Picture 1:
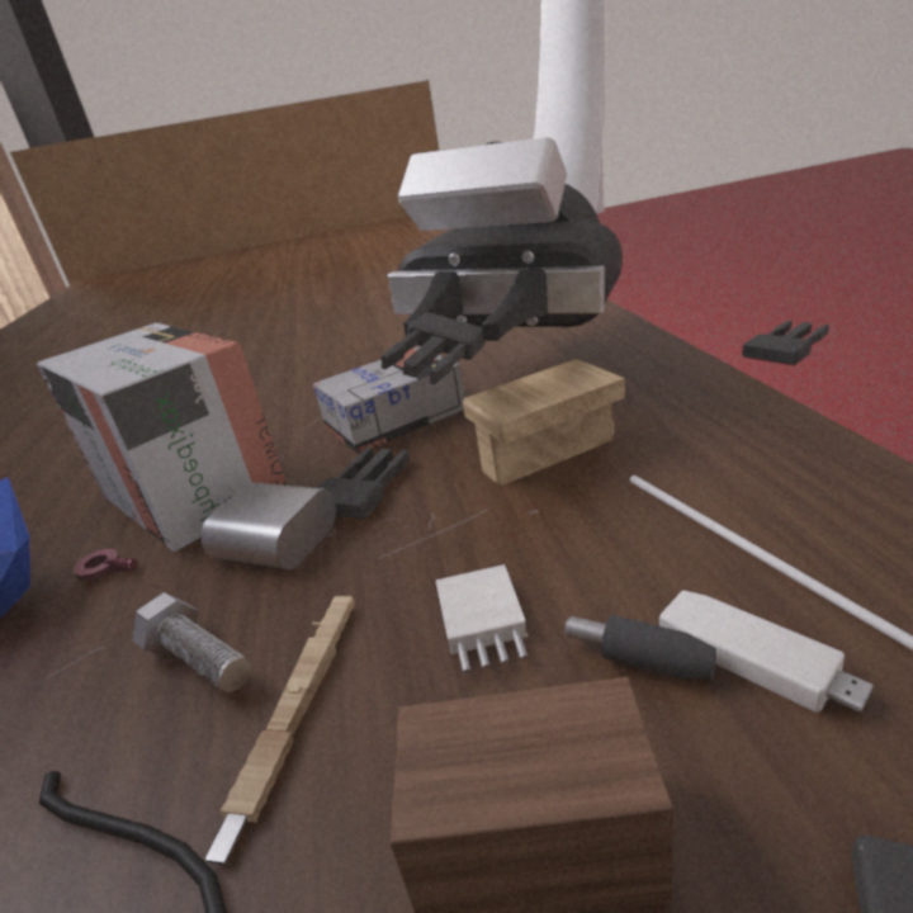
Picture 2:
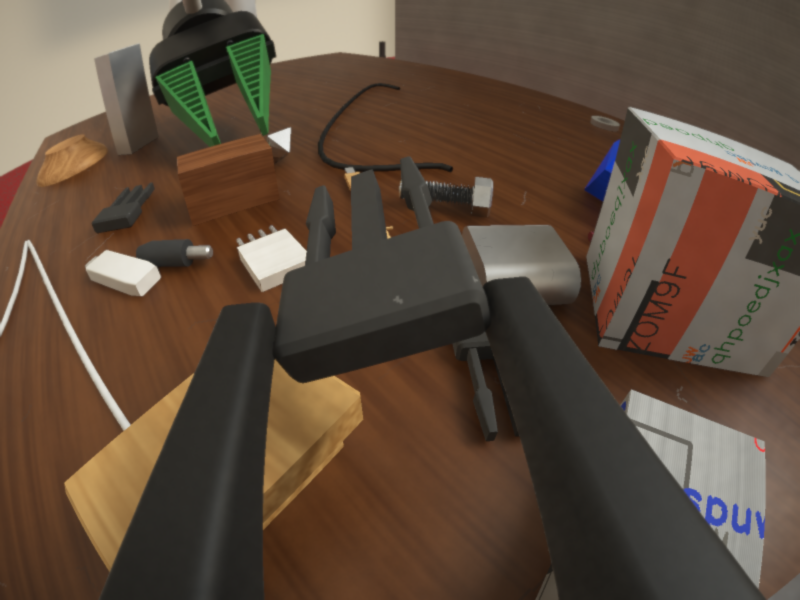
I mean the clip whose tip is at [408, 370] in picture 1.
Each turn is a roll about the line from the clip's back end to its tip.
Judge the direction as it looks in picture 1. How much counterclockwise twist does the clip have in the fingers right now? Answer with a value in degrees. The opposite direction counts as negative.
-15
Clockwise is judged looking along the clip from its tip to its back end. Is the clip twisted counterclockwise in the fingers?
No
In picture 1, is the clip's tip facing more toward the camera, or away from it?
Toward
